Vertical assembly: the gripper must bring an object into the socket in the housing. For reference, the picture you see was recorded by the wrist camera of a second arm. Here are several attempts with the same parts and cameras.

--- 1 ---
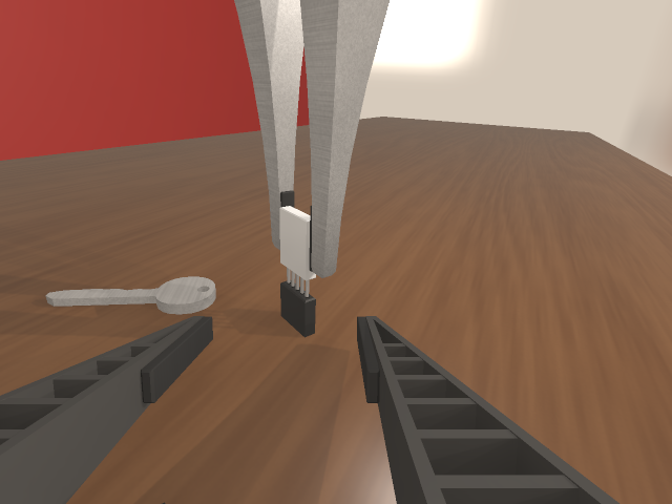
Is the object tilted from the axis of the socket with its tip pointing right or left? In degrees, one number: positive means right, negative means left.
0

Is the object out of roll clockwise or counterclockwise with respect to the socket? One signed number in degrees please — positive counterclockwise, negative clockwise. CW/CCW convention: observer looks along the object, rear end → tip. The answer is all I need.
0

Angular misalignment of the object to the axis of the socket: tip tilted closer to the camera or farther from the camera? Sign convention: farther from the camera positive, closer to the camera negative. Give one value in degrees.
0
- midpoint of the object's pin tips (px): (297, 289)
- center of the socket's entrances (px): (297, 289)
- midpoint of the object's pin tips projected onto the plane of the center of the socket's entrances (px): (297, 289)
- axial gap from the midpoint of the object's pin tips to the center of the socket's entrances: 0.2 mm

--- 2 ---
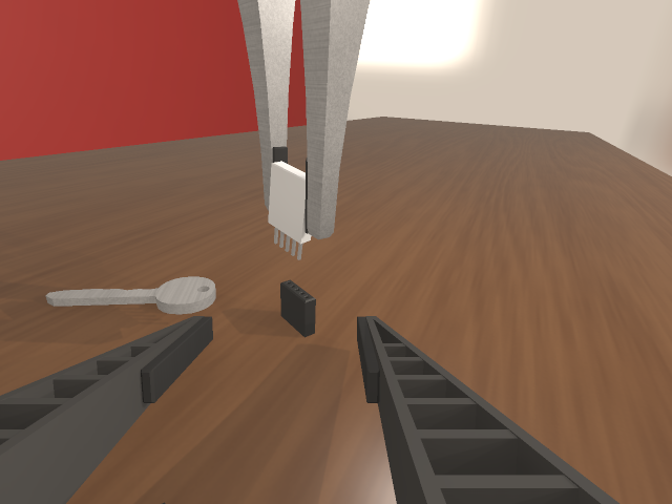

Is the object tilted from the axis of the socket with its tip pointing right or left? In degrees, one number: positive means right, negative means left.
-5

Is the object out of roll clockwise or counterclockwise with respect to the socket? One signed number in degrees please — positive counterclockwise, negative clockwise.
10

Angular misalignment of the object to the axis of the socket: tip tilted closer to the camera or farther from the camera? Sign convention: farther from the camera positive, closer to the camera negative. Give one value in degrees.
9
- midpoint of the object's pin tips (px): (287, 250)
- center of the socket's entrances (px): (297, 289)
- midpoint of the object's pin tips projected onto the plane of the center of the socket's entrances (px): (287, 290)
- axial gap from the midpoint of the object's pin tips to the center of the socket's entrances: 12.8 mm

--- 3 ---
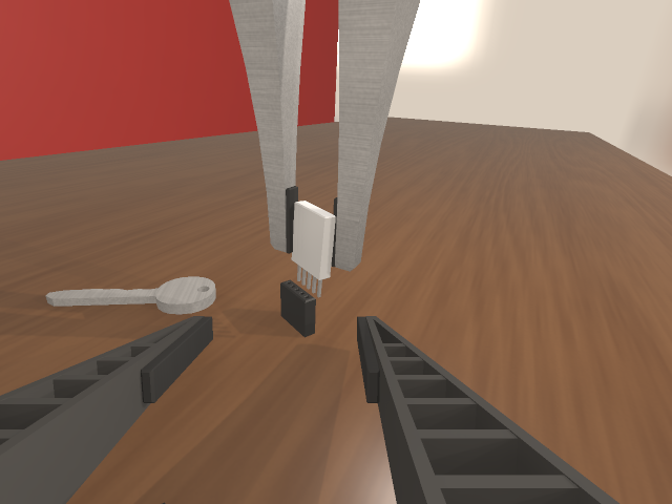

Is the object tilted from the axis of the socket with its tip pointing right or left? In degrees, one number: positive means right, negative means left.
-3

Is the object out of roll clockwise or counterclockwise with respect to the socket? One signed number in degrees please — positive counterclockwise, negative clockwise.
0

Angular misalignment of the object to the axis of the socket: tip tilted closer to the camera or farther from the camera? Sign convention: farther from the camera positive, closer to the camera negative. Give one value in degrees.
1
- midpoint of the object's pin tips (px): (308, 288)
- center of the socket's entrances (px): (297, 289)
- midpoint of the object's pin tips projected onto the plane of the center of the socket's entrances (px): (308, 297)
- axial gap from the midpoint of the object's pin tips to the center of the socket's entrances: 3.0 mm

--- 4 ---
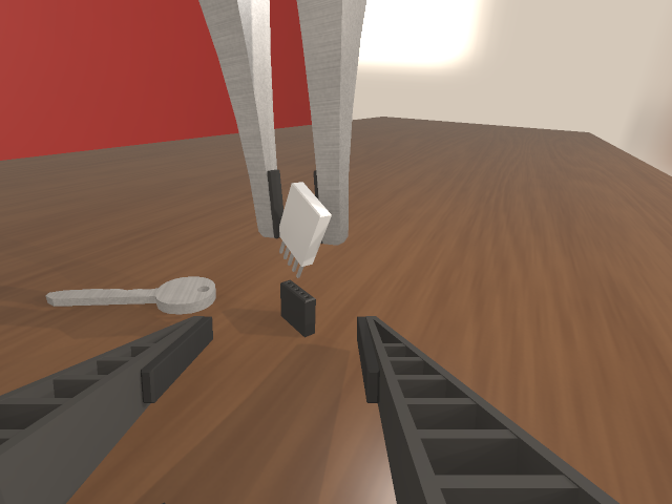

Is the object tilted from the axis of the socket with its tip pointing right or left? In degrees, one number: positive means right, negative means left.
-14

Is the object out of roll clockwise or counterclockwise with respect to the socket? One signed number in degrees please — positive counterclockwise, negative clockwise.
1

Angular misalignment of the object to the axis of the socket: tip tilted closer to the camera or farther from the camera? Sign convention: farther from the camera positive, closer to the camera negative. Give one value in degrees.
19
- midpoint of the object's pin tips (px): (289, 264)
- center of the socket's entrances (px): (297, 289)
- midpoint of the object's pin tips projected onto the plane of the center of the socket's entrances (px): (289, 290)
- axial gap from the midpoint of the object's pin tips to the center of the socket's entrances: 8.5 mm
